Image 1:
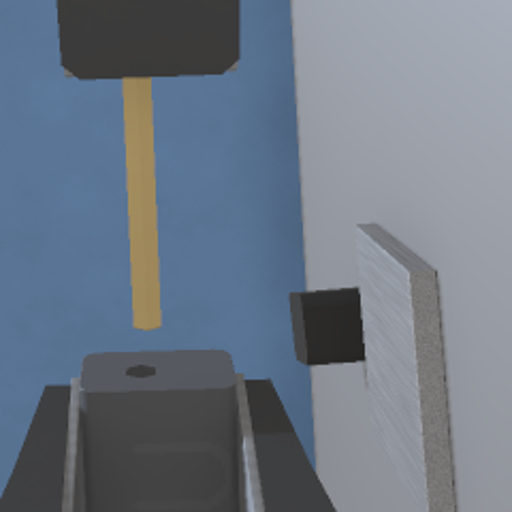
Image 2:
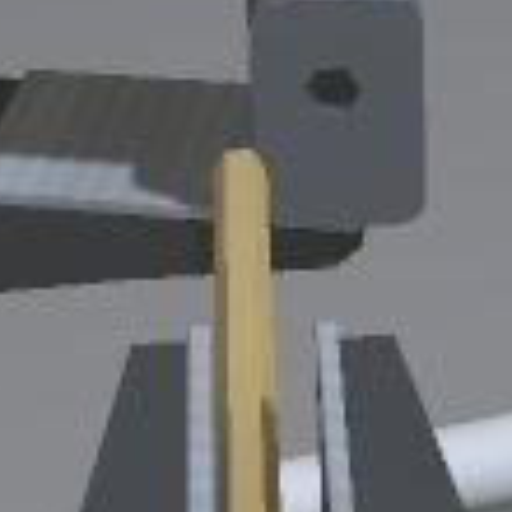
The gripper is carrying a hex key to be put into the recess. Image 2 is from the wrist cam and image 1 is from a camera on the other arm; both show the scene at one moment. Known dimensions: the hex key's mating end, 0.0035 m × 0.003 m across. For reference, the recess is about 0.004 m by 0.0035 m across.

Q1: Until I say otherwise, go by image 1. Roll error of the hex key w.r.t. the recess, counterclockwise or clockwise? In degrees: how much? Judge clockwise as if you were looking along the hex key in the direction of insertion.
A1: 0 degrees

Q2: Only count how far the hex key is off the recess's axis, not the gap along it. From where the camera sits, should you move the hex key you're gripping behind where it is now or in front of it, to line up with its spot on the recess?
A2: Behind

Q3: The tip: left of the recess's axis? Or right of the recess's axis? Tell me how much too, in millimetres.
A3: Right, 0.9 mm

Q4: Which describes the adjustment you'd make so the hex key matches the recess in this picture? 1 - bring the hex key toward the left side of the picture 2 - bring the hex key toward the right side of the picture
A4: 1
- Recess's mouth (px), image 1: [141, 371]
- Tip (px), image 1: [147, 325]
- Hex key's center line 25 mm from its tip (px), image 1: [137, 101]
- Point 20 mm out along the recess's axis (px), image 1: [134, 205]
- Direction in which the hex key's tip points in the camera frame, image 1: [0.05, 0.98, 0.17]
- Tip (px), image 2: [239, 168]
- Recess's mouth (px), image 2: [332, 91]
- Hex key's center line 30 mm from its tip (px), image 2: [246, 456]
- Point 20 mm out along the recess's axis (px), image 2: [348, 254]
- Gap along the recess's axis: 8.0 mm
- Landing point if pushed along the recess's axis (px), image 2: [237, 107]
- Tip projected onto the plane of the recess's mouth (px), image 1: [150, 394]
